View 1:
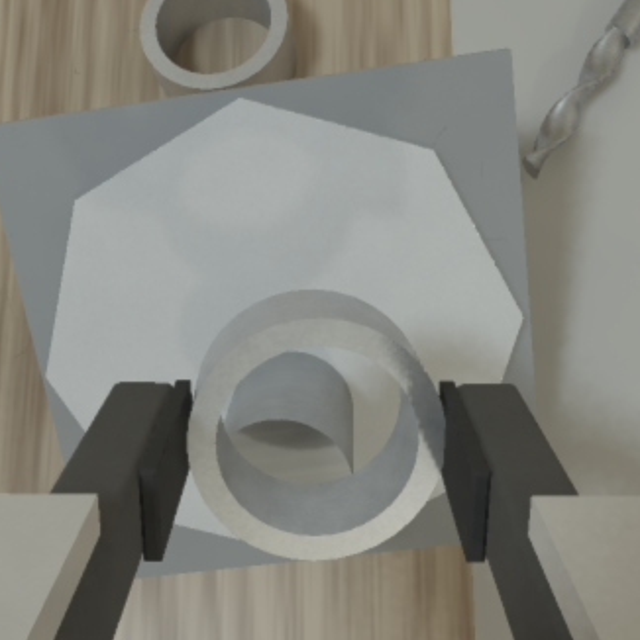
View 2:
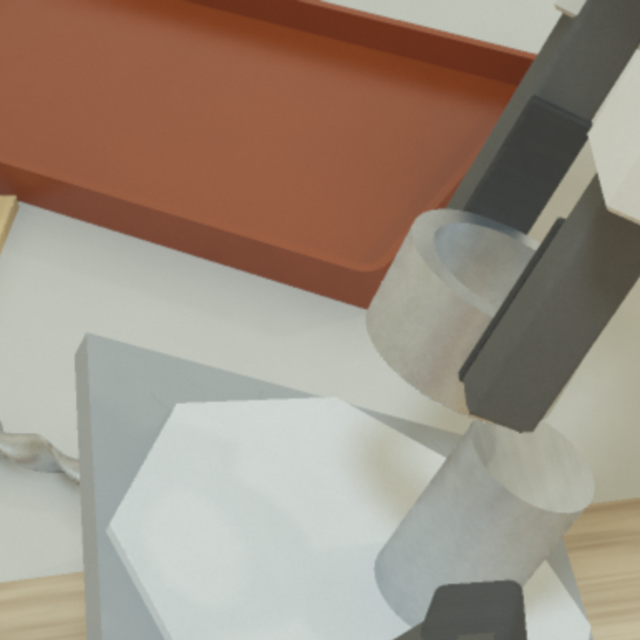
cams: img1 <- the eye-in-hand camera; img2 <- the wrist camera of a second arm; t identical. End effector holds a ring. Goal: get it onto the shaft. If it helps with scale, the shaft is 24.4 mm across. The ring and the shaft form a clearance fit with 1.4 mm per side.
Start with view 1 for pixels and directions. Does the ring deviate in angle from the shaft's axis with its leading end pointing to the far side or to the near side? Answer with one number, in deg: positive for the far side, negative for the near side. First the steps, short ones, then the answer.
If it were straight, the ring would be seen about 21° from end-on
It's seen about 19° from end-on
Its back end leans 21 - 19 = 2° to the near side, so its leading end points to the far side
=> 2

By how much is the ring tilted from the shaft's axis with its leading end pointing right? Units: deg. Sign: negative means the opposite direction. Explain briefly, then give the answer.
Leading end at (310, 401)
10 mm back along its center line: (314, 424)
If it were straight, that would be at (307, 426)
The difference has a component of 6.3 px right
At about 7.11 px/mm, that's 6.3 / 7.11 = 0.9 mm
Its back end leans asin(0.9 / 10) = 5° that way, so its leading end points left
=> -5

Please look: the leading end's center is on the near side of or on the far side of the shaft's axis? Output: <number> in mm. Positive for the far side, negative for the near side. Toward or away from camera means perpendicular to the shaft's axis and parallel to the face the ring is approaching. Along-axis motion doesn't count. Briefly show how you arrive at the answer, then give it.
View 1: leading end at (310, 401), shaft at (279, 486)
View 2: leading end at (461, 359), shaft at (533, 459)
Let g be the gap along the axis, d the offset away from view 1's camera, and s the offset to the right in view 1
s ≈ 2.9 mm
In view 1 it looks -13.4 mm out along the axis: 0.45 g + 0.9 d - 0.02 s = -13.4
In view 2 it looks 6.0 mm out along the axis: 0.84 g + 0.19 d + 0.51 s = 6.0
Solving: g = 9.8 mm, d = -19.7 mm
=> -19.7
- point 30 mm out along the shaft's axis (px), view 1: (264, 582)
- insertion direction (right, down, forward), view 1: [0.03, -0.35, 0.93]
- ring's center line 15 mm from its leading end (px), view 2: (502, 287)
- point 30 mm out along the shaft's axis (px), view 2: (627, 334)
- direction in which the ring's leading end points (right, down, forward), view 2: [-0.48, 0.75, 0.46]
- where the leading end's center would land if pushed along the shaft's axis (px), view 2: (432, 400)
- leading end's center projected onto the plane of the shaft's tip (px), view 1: (313, 379)

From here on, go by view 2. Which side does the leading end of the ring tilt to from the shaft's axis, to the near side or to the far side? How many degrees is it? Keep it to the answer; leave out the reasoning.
near side, 4°

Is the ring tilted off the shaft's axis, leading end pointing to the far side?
no
